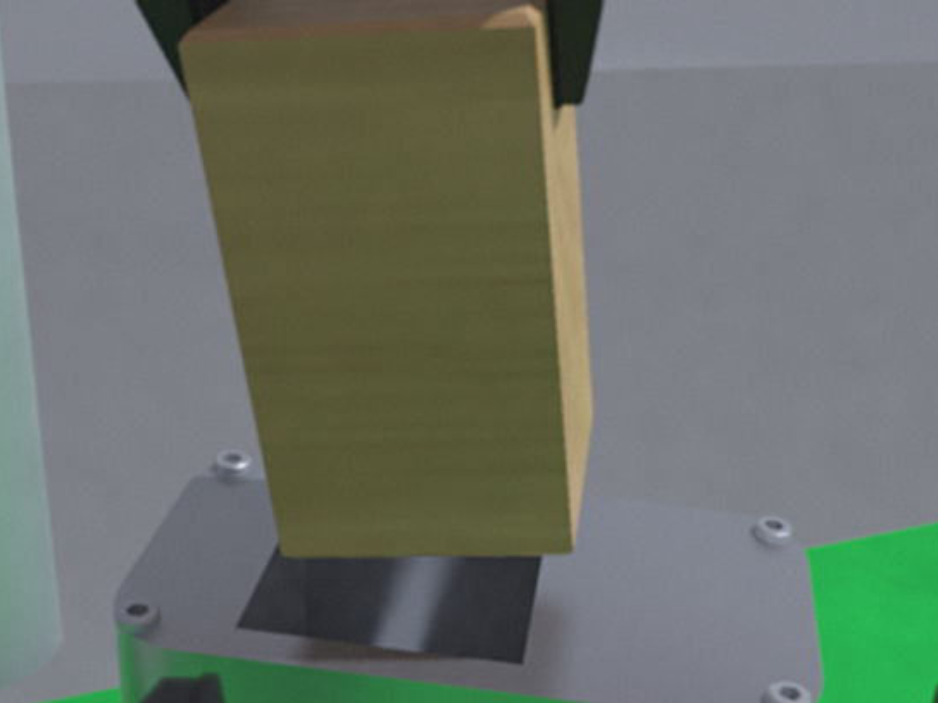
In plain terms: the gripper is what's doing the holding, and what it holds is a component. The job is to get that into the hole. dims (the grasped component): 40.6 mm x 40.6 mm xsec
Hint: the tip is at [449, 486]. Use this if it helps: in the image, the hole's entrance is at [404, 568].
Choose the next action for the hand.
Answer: Swing the component's rear end 9° to the right, pivoting on its tip. Shift the component 6 mm to the left and 2 mm nearer to the camera. Then guide it straight in.
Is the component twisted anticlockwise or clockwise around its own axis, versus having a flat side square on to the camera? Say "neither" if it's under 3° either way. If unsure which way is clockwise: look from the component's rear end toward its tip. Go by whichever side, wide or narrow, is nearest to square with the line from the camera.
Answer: Clockwise
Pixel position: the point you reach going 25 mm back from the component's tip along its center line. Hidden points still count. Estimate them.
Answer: [430, 333]
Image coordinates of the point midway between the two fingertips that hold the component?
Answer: [398, 102]
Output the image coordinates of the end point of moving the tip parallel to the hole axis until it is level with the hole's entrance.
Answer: [444, 564]
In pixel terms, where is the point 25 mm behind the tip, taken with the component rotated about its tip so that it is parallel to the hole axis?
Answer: [458, 332]
